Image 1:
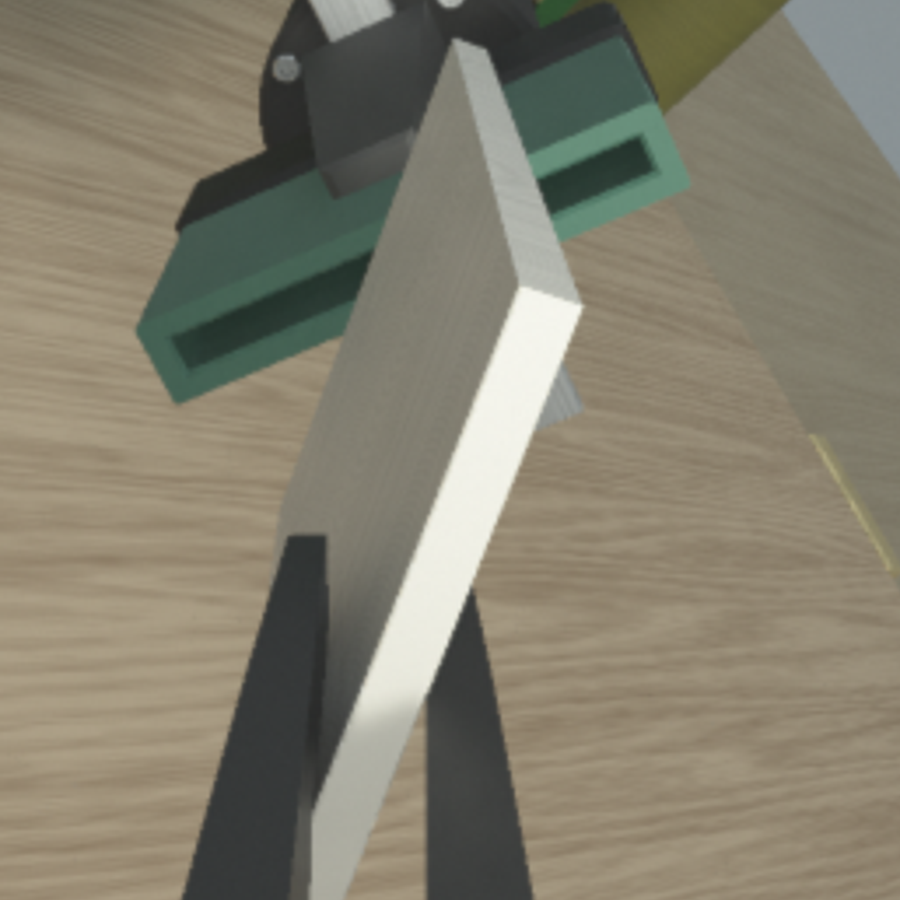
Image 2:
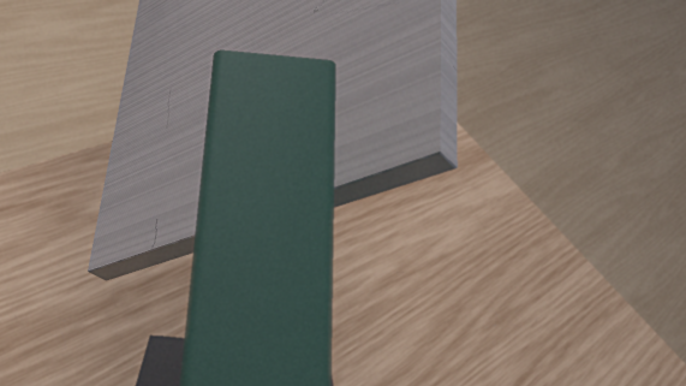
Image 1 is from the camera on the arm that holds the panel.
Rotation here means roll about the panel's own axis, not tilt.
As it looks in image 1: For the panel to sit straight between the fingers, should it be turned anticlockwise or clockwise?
anticlockwise
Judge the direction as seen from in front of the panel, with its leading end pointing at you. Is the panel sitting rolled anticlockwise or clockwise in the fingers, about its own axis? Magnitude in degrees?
20 deg anticlockwise
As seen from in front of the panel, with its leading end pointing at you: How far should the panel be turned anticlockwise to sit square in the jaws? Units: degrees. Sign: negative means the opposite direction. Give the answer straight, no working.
-20
